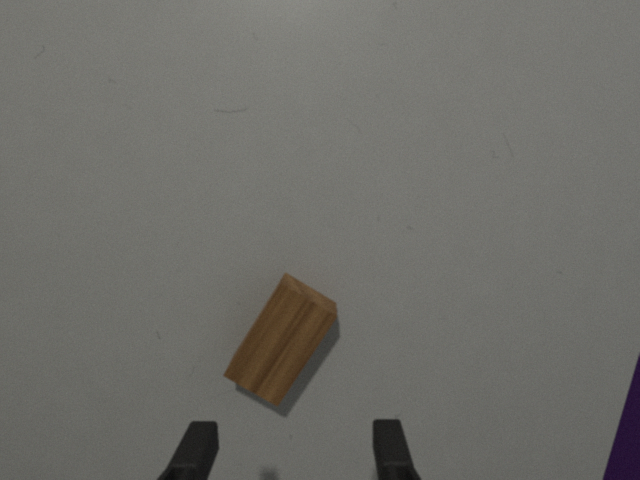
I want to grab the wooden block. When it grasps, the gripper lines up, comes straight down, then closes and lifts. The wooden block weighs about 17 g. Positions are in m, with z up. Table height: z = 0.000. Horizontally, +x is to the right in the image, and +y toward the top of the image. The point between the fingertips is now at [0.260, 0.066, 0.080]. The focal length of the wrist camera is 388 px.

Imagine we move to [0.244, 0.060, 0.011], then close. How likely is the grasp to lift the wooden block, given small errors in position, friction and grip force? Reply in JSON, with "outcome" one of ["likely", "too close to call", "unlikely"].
{"outcome": "likely"}

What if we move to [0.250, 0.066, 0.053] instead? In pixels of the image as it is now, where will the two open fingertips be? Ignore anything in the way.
[210, 386] and [335, 384]
